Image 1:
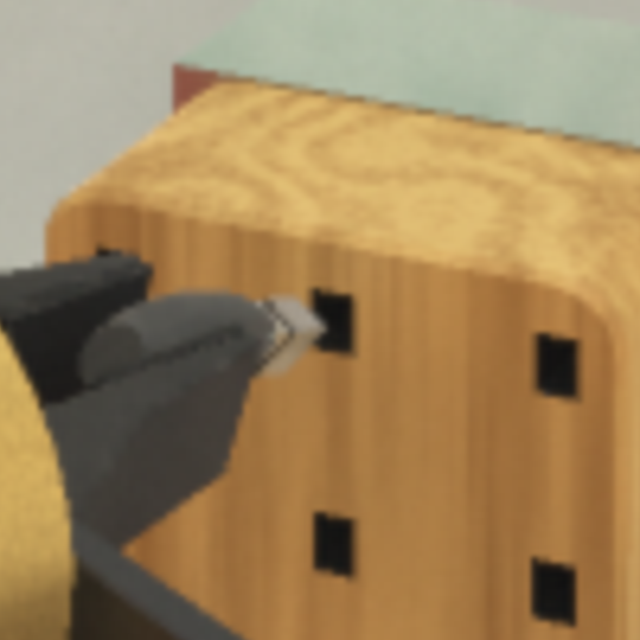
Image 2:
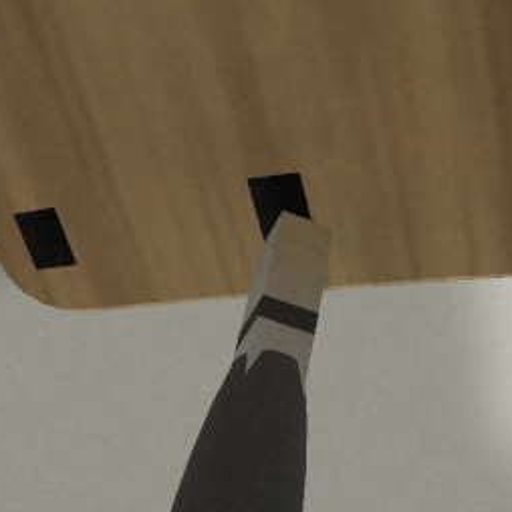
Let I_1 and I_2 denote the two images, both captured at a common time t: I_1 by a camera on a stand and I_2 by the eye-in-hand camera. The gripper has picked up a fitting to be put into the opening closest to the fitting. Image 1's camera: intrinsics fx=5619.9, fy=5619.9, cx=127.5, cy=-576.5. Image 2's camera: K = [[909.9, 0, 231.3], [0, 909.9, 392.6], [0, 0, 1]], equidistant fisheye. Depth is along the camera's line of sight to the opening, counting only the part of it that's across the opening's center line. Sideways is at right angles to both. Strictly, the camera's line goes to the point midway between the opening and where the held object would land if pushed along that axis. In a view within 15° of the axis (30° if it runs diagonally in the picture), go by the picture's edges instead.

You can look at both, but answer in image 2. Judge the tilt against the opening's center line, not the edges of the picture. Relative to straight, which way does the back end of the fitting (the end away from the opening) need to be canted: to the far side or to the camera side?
Camera side

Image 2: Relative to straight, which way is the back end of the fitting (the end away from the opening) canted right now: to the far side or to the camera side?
Far side

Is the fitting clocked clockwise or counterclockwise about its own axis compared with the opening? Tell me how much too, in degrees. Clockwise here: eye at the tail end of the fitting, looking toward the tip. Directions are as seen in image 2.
Clockwise, 36 deg

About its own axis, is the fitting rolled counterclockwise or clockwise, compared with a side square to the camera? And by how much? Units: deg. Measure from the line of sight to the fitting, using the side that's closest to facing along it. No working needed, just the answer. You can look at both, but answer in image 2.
Clockwise, 12 deg

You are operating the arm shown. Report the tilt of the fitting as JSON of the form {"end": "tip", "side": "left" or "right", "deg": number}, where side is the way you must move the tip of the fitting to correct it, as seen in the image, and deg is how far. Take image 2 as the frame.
{"end": "tip", "side": "right", "deg": 7}

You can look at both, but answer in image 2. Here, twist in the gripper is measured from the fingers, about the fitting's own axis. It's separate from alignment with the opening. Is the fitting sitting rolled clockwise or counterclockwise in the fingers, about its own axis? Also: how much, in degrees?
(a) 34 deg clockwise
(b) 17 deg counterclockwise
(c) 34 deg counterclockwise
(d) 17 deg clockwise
d

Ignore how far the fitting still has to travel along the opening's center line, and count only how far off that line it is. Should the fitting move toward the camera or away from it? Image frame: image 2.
away

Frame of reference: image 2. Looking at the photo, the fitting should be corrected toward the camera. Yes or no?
No

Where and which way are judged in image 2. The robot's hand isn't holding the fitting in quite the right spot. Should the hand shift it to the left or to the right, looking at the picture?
It should shift it to the left.

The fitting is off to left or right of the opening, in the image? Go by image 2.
Right

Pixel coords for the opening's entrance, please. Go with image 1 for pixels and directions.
[333, 322]

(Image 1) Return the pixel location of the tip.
[291, 334]

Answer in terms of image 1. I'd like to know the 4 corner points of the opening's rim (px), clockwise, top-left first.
[312, 289], [354, 297], [354, 356], [312, 348]

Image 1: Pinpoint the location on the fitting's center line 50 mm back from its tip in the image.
[133, 354]

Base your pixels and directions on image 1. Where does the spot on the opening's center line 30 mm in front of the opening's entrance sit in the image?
[221, 421]

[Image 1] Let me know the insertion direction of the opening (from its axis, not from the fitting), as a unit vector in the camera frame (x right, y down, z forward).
[0.46, -0.23, 0.86]

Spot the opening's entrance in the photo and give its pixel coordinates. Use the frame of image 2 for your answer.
[281, 208]

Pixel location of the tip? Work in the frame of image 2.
[295, 239]

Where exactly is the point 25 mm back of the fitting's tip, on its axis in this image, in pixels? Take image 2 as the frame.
[245, 472]

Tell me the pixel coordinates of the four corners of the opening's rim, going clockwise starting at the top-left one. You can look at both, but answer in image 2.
[247, 179], [298, 173], [314, 237], [265, 242]

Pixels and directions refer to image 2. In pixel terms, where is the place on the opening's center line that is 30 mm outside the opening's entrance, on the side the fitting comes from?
[204, 393]

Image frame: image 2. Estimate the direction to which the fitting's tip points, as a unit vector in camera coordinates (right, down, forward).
[0.20, -0.86, 0.46]

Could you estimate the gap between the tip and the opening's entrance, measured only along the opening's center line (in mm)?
6.1 mm

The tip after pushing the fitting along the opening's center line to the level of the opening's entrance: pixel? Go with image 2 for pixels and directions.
[306, 209]

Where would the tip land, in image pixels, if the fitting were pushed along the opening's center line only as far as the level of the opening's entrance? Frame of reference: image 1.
[313, 315]

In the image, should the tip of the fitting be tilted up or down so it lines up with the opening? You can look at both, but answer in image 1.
up

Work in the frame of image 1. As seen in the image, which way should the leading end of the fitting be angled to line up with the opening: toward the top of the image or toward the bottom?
top
